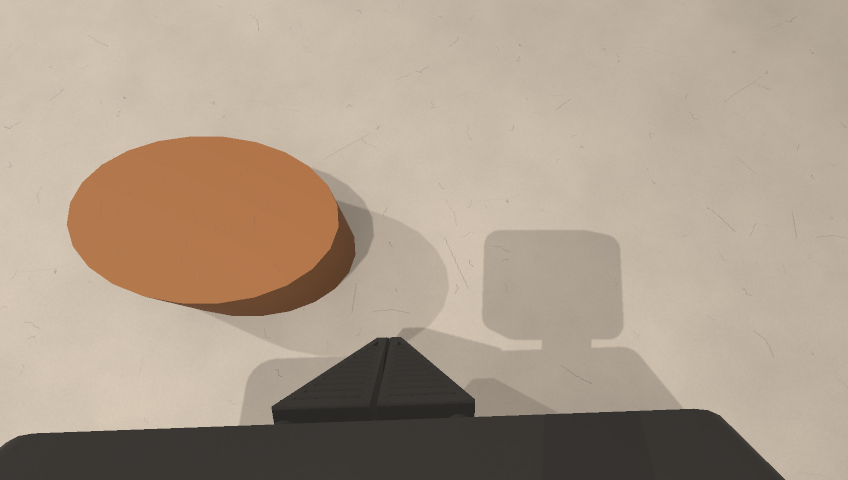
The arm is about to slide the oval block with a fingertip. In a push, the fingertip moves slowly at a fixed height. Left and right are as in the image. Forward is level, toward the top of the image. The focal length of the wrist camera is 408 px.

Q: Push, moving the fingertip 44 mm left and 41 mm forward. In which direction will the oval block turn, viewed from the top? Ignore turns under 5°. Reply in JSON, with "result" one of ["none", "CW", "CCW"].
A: {"result": "CCW"}

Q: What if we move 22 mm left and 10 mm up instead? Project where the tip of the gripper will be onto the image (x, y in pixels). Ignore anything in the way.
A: [315, 352]

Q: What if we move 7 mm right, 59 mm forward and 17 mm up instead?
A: [413, 163]

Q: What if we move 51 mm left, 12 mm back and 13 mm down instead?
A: [243, 390]
